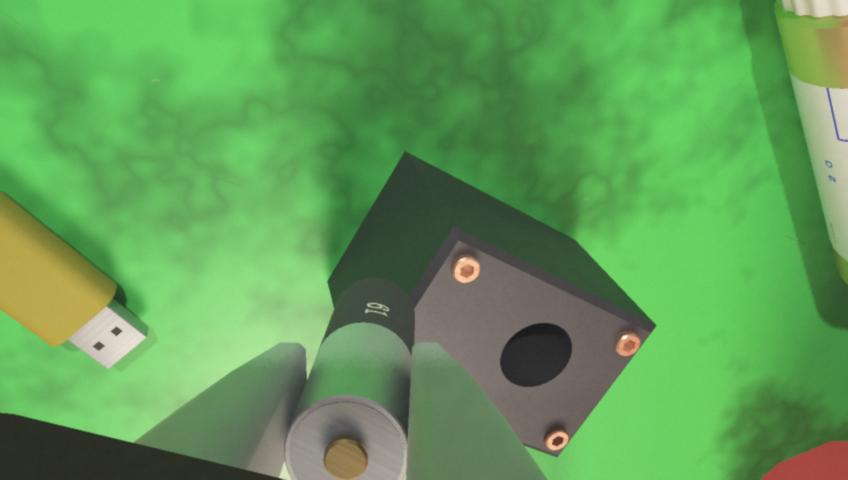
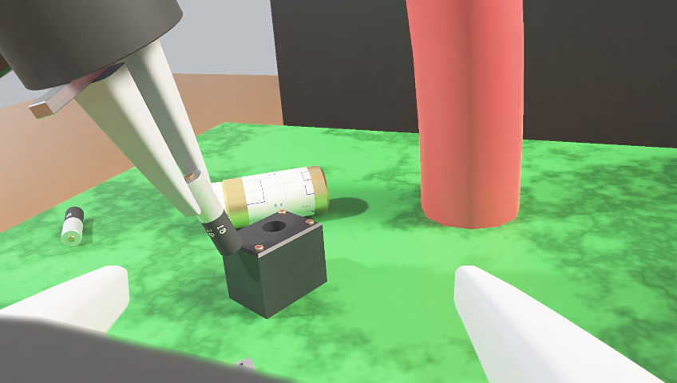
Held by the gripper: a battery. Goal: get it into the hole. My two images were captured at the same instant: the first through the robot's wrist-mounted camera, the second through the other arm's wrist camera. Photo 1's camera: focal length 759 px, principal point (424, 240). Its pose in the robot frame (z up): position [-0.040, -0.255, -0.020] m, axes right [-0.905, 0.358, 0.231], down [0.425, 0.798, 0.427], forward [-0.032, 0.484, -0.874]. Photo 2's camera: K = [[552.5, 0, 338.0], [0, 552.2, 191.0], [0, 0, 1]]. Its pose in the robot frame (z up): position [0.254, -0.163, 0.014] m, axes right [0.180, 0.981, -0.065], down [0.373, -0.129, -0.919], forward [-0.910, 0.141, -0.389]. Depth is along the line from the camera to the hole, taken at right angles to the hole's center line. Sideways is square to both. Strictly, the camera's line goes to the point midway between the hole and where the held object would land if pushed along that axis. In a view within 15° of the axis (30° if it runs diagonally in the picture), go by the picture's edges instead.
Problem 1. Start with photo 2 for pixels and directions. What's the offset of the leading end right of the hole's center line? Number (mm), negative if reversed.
-26.4
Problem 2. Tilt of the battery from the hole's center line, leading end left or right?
Right
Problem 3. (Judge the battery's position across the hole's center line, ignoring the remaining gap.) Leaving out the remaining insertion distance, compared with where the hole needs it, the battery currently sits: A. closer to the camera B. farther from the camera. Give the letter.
A
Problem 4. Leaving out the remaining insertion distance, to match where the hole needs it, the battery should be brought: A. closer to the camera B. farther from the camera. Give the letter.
B
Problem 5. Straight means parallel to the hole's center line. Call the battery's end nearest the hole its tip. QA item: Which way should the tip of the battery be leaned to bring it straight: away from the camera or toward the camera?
The tip should be leaned 7° toward the camera.
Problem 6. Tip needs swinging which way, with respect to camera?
Toward the camera.
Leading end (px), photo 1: (374, 315)
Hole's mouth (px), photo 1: (536, 355)
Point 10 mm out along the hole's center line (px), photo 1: (555, 385)
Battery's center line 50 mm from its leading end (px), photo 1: (346, 455)
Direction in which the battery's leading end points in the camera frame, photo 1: [0.00, -0.22, 0.98]
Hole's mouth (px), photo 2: (274, 226)
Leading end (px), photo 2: (231, 247)
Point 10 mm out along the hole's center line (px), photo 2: (272, 211)
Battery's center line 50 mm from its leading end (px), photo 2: (189, 177)
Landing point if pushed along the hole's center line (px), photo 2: (231, 251)
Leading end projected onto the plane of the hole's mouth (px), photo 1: (372, 309)
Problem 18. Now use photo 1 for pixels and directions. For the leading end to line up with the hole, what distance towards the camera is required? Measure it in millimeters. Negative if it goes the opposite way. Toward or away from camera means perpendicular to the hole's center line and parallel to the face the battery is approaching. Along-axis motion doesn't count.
-26.7
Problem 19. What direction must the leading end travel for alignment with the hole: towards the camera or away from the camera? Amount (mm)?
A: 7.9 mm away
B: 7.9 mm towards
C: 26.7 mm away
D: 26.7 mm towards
C
